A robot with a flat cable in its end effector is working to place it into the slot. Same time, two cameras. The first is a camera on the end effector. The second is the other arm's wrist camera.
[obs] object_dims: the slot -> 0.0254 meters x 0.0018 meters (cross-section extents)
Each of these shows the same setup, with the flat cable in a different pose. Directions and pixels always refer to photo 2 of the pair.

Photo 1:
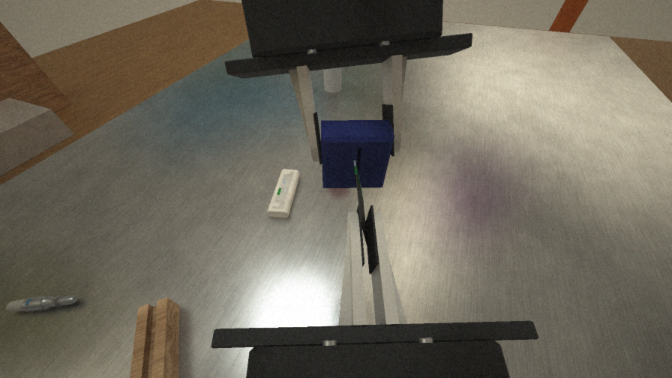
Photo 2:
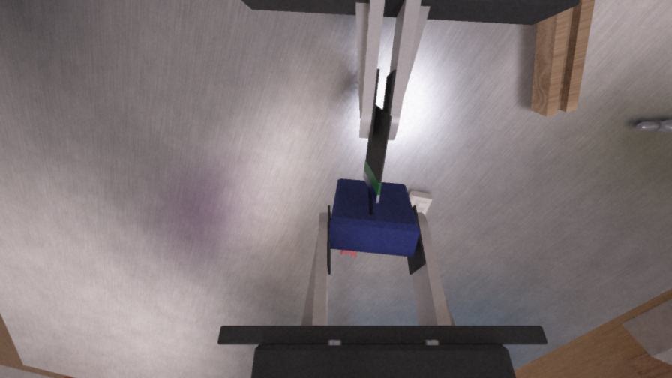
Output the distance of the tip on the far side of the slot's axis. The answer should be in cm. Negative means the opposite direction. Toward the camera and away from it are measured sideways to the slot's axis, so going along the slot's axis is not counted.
0.50
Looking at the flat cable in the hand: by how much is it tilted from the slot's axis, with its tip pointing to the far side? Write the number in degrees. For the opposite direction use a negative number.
0
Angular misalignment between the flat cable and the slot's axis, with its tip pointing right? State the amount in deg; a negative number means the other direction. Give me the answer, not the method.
0
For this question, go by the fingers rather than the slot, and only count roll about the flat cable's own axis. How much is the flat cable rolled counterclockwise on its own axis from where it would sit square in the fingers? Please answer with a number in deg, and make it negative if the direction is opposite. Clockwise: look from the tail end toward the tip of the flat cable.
13
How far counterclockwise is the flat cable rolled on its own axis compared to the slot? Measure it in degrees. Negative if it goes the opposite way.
13
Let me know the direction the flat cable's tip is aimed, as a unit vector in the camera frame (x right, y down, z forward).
[-0.05, 0.87, 0.50]

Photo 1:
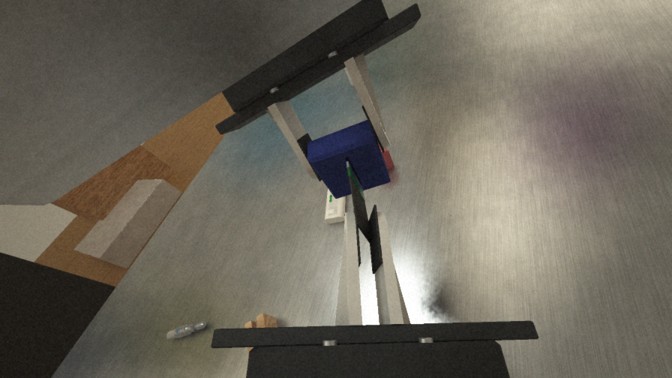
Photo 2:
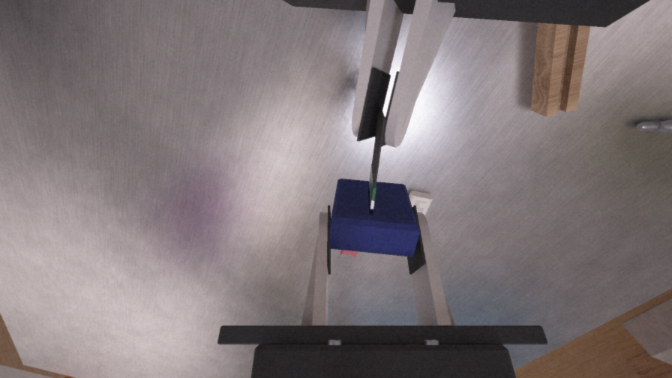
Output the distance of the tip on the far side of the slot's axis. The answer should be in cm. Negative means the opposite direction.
-0.02
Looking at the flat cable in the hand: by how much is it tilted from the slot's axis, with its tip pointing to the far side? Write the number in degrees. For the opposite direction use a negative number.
0
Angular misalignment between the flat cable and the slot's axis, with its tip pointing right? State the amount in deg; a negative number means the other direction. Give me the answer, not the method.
0
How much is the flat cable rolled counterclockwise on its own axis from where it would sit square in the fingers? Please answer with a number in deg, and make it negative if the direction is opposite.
23
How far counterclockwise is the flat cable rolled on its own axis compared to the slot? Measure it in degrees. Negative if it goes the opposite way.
0
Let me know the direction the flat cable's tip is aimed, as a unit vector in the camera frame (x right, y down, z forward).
[-0.05, 0.87, 0.49]

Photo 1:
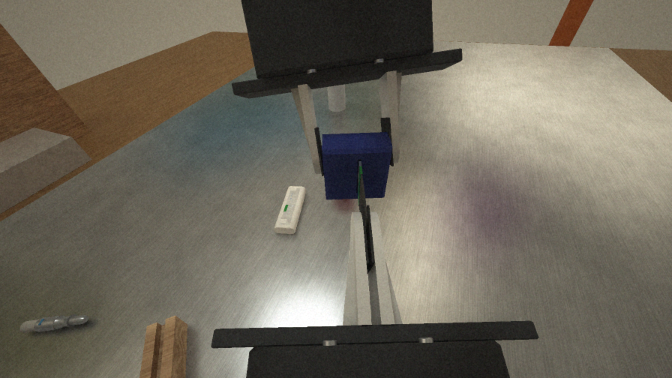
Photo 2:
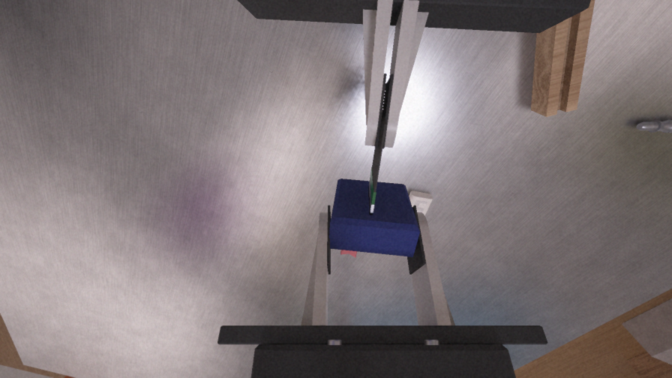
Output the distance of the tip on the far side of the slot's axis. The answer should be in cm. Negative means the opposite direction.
-0.02
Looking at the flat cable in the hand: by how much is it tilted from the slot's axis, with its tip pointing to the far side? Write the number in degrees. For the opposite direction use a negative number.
0
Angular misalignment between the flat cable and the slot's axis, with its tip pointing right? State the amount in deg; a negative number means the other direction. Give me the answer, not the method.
0
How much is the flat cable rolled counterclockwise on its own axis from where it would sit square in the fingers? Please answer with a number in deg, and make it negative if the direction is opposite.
2
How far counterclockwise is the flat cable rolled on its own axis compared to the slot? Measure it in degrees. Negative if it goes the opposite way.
0
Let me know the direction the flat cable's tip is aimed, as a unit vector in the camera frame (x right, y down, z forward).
[-0.06, 0.87, 0.50]
